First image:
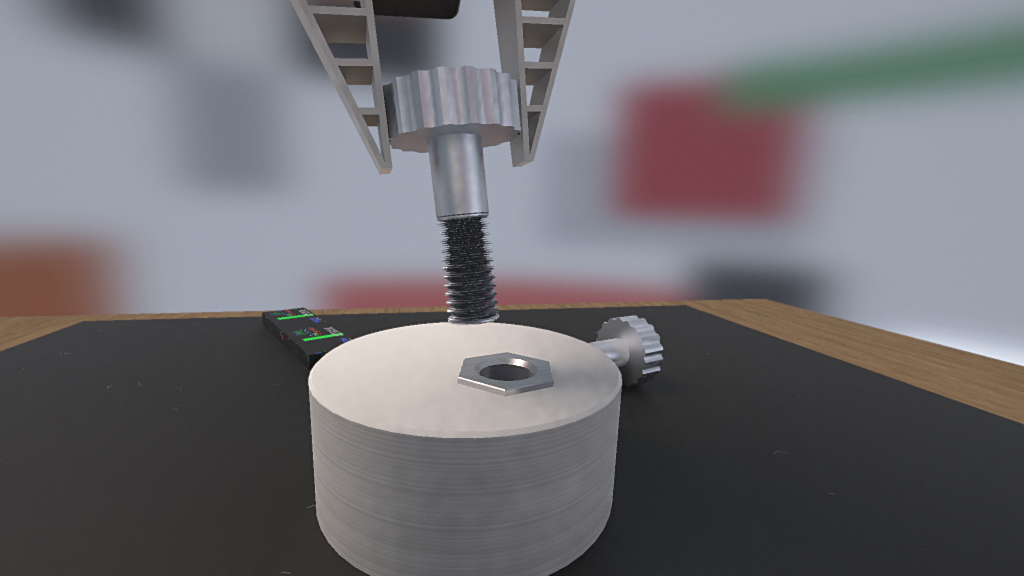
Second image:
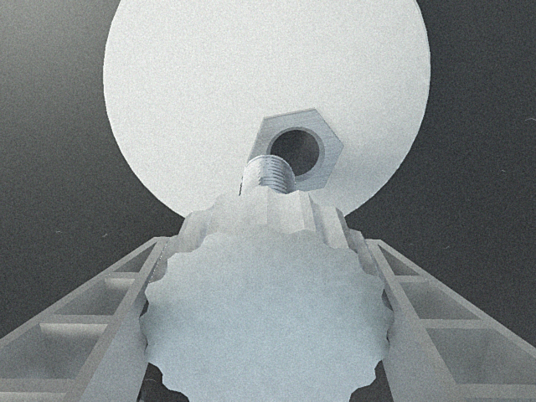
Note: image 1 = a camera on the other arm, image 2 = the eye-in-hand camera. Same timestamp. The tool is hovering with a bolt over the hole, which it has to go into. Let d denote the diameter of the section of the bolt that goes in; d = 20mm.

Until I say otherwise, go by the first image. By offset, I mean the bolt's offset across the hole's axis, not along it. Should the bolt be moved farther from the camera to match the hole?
Yes
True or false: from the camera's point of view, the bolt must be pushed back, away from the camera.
True
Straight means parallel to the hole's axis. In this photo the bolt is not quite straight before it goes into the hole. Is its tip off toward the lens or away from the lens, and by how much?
Toward the lens, 3°
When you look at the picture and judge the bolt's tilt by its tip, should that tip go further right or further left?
The tip should go further left.
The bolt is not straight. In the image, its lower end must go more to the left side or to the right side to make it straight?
left
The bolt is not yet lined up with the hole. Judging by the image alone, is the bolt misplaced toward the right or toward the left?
Toward the left
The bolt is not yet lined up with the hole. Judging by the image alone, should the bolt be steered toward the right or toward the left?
Toward the right
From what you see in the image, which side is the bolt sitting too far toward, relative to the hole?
The left
